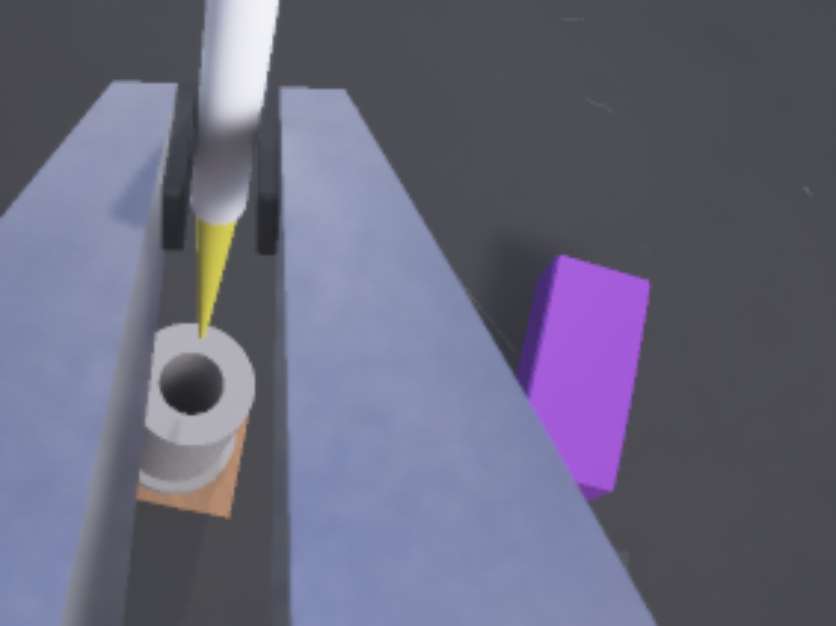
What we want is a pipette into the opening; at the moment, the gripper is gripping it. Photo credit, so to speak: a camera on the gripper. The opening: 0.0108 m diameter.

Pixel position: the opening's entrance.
(191, 383)
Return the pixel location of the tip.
(201, 335)
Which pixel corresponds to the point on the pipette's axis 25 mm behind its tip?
(211, 258)
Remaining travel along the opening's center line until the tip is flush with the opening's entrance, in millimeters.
Unclear from nearly end-on: roughly 1 to 20 mm. A side view would help.
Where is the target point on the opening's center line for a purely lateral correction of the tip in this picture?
(200, 360)
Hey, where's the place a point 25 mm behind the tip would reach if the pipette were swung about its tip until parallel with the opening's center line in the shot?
(220, 282)
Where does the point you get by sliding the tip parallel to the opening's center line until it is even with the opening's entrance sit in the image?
(192, 360)
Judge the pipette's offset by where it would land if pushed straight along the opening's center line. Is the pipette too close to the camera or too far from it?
Too far
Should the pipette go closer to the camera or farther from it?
Closer
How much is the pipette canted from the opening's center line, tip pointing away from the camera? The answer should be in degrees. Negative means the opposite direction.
-6
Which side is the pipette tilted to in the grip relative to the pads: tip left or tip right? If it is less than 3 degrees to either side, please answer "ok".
Left
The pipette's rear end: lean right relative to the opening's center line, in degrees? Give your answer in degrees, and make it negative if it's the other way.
-5
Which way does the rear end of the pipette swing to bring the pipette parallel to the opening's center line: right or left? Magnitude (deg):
5 degrees right
